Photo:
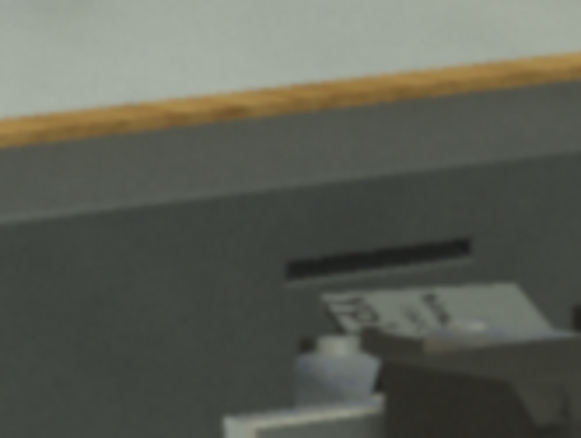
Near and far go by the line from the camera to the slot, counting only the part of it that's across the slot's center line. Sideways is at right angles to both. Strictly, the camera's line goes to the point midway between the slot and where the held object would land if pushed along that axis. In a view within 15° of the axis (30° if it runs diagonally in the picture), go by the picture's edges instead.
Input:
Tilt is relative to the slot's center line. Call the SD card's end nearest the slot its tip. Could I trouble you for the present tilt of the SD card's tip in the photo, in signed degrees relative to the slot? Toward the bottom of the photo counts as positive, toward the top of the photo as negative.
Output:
-5°
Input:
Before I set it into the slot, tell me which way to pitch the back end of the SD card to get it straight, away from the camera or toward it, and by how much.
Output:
Away from the camera by 5°
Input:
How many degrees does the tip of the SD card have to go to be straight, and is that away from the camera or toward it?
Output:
5°, toward the camera
